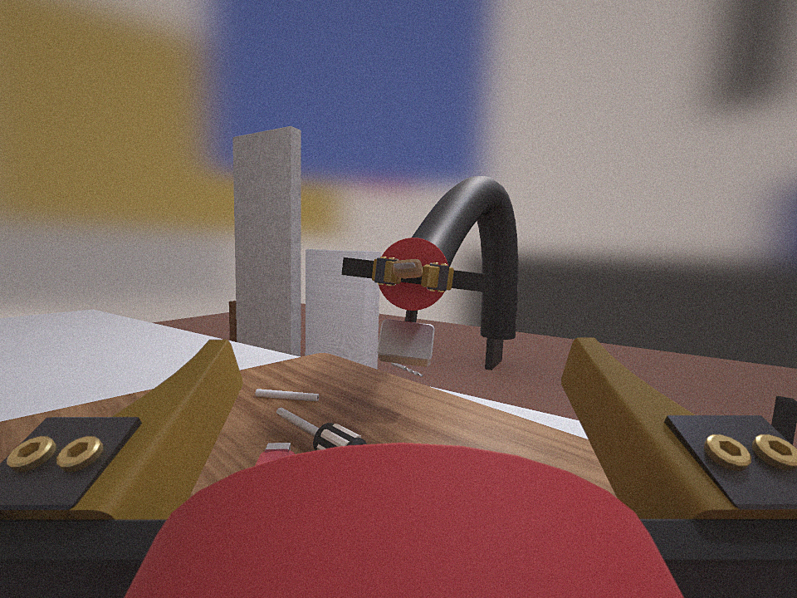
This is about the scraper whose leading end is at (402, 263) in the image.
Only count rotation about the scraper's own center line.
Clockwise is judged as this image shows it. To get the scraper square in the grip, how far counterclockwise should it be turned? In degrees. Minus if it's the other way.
-11.5
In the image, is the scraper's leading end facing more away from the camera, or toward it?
toward
